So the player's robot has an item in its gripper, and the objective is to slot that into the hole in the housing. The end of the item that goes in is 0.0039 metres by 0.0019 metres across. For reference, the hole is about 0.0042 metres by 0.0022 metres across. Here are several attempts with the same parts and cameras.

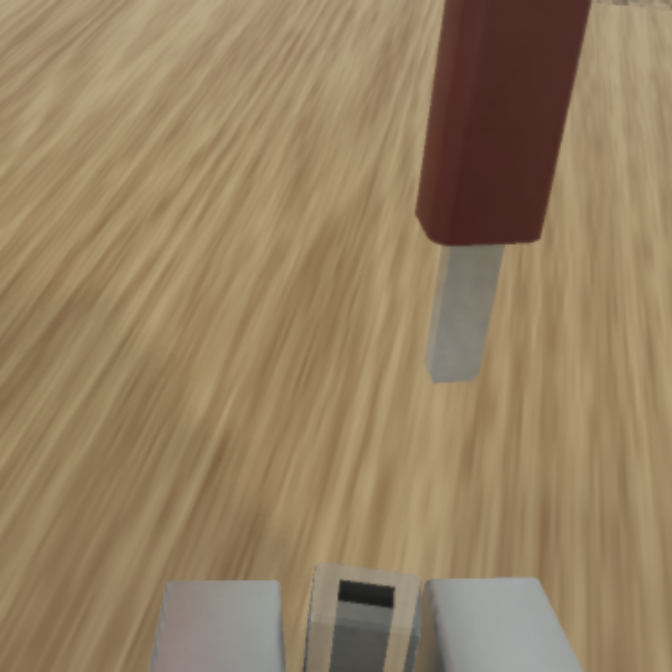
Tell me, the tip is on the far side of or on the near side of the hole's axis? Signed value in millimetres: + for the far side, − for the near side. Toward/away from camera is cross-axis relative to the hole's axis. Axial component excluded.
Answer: +14.8

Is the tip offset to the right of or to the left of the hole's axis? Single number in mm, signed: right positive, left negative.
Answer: +3.6

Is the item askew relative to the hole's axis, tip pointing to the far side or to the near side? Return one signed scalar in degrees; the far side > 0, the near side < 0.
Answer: +2
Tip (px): [449, 376]
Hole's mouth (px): [366, 593]

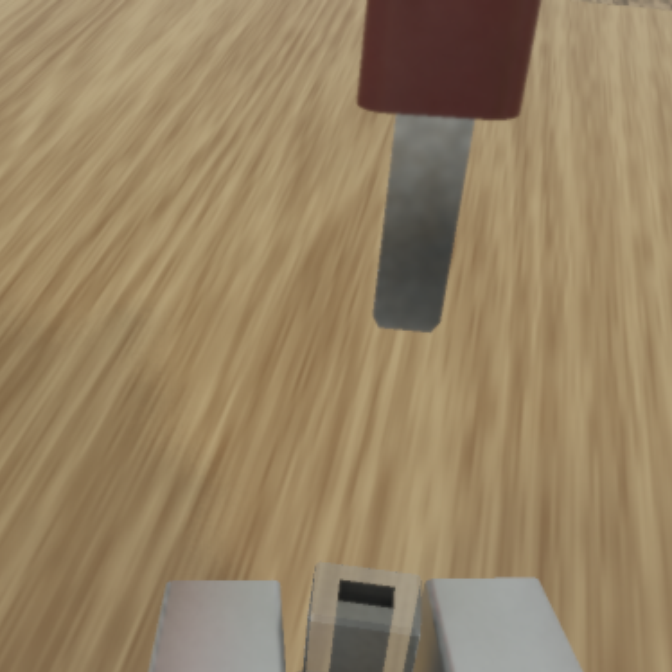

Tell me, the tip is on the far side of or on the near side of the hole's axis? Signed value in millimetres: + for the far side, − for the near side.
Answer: 0.0

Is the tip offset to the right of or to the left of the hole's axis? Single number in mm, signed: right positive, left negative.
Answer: 0.0

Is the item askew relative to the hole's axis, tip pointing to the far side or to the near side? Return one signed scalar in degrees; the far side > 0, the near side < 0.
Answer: 0
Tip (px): [404, 324]
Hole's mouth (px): [366, 593]

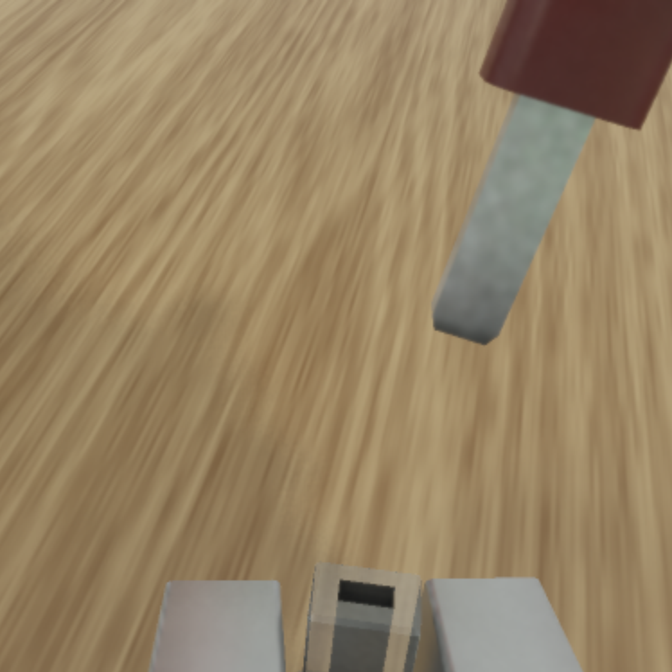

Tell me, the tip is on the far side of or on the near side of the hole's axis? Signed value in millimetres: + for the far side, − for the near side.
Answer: -1.0

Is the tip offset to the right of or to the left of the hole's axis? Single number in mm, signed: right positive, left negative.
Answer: +3.1

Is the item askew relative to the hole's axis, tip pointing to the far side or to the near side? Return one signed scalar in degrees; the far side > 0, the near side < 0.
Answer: -10
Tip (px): [458, 332]
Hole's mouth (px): [366, 593]

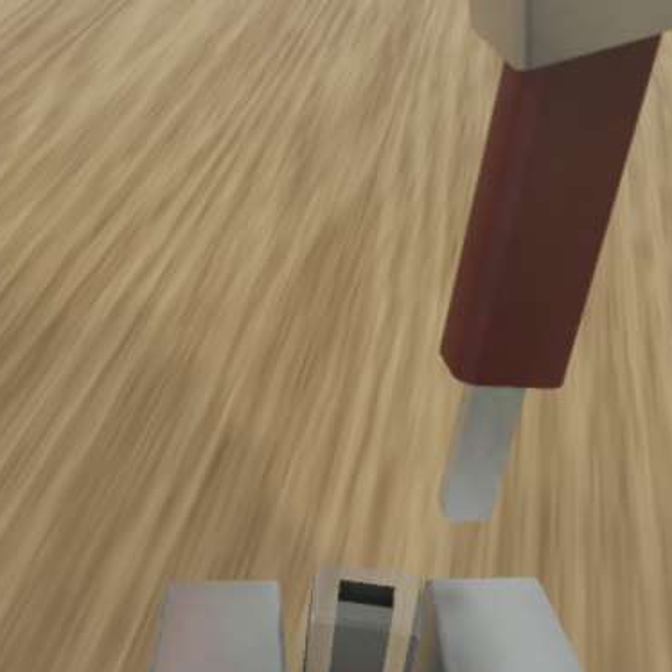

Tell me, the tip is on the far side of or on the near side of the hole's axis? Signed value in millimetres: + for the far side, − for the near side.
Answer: +8.4

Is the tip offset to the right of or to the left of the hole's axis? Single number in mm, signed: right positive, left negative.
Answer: +6.0

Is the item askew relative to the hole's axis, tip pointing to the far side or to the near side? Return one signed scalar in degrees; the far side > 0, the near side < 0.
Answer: -7
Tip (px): [461, 515]
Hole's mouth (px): [366, 593]
